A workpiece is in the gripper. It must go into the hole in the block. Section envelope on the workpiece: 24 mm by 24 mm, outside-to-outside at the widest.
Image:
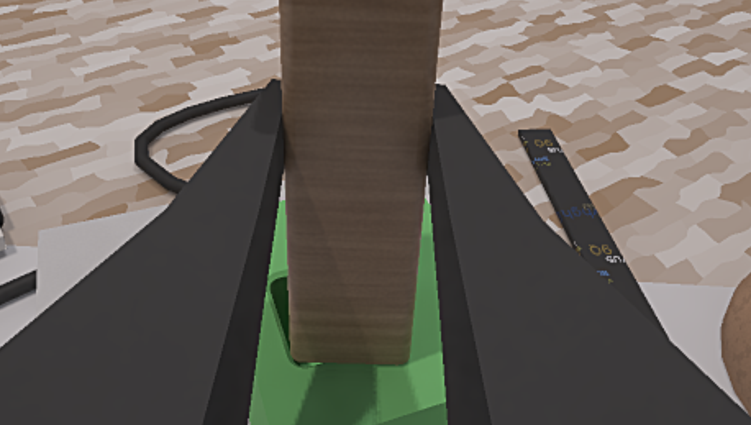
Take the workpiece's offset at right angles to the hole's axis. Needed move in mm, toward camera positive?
-3 mm
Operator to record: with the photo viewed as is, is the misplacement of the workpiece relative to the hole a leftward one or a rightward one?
Rightward
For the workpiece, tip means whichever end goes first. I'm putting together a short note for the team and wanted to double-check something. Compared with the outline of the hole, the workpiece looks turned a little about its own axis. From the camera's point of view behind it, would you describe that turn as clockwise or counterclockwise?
Clockwise
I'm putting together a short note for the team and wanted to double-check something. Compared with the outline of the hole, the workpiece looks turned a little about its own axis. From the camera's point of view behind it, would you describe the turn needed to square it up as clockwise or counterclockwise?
Counterclockwise
